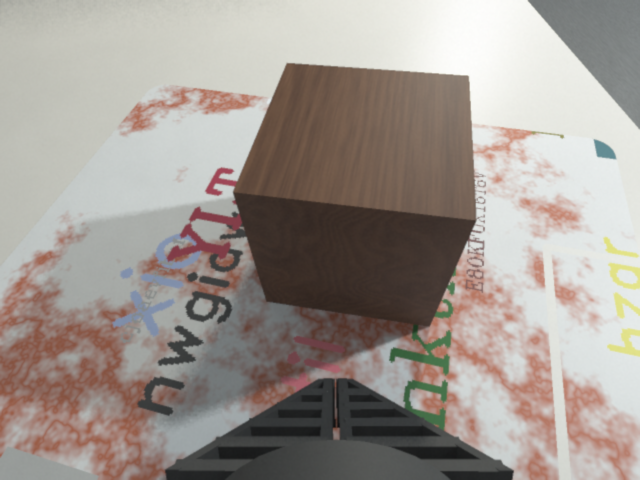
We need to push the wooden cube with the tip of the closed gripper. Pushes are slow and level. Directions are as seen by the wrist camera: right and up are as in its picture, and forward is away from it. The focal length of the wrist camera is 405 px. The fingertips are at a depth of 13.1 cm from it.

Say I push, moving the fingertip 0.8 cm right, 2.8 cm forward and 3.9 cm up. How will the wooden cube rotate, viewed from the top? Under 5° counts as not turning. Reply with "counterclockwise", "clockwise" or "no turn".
no turn

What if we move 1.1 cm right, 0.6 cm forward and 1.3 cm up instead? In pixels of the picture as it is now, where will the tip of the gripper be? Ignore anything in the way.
[367, 337]

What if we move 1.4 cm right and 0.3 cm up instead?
[378, 374]
